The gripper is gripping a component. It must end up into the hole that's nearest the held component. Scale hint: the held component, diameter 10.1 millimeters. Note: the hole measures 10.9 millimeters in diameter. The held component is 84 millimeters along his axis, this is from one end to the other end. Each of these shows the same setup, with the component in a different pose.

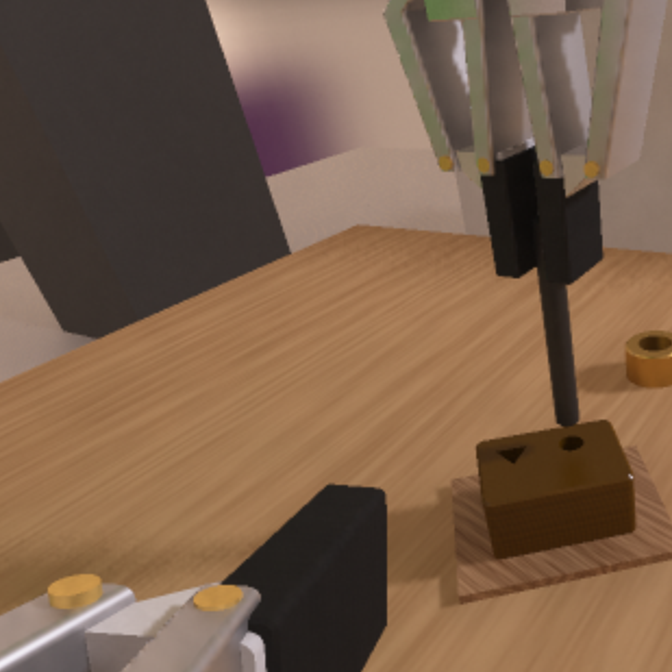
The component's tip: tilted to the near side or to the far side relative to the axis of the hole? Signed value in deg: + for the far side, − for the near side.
0.0
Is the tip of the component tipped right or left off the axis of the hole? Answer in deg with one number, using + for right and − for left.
0.0
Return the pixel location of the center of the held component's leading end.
(567, 421)
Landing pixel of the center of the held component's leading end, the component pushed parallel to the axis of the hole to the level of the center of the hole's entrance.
(570, 443)

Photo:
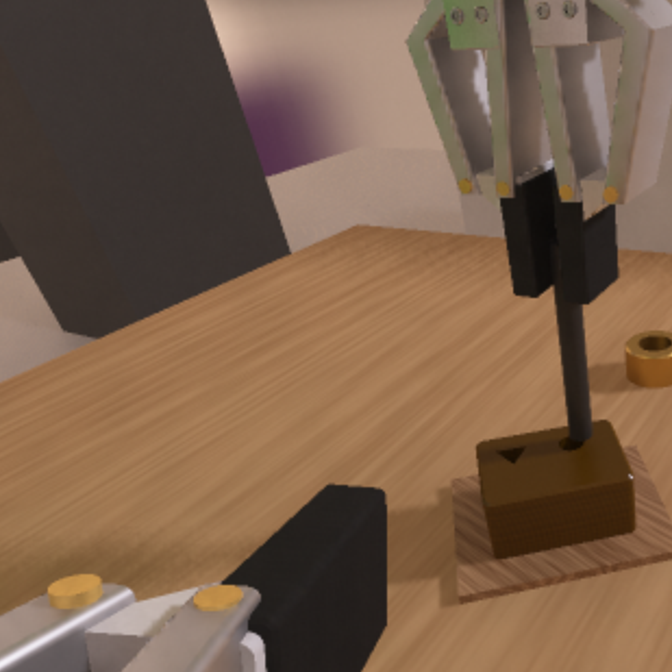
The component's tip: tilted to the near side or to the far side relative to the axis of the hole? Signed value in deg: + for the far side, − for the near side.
+0.1
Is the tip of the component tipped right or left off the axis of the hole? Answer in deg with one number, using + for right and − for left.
-0.2
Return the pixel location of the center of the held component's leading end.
(581, 435)
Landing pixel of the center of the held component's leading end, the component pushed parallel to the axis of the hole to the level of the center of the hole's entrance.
(581, 442)

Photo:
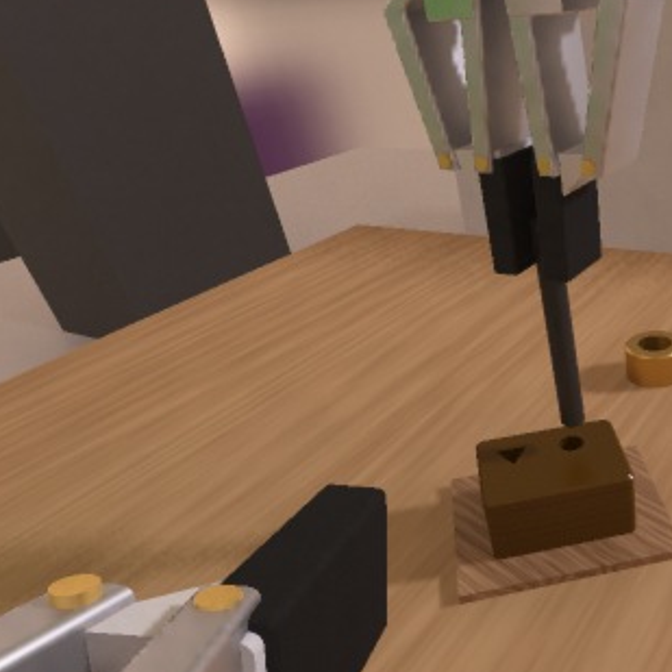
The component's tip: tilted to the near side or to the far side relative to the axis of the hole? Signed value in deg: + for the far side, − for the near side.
-2.9
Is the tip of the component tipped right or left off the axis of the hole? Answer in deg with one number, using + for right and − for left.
+2.0
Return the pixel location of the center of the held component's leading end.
(573, 422)
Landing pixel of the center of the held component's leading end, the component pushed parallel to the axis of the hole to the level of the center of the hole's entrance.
(575, 444)

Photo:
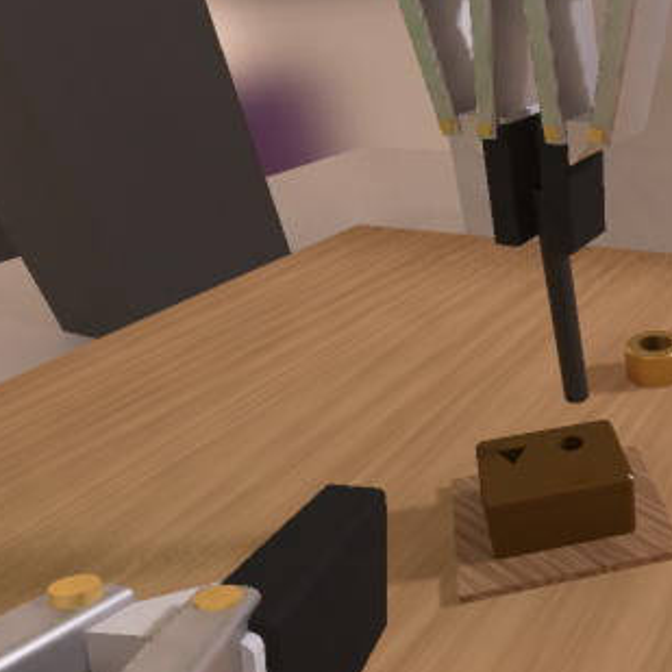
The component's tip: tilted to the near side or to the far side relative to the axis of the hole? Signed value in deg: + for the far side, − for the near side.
-1.5
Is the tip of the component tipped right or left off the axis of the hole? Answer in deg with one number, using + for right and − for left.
+2.5
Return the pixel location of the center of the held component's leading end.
(577, 398)
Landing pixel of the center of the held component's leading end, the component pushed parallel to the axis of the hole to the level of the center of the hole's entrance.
(581, 439)
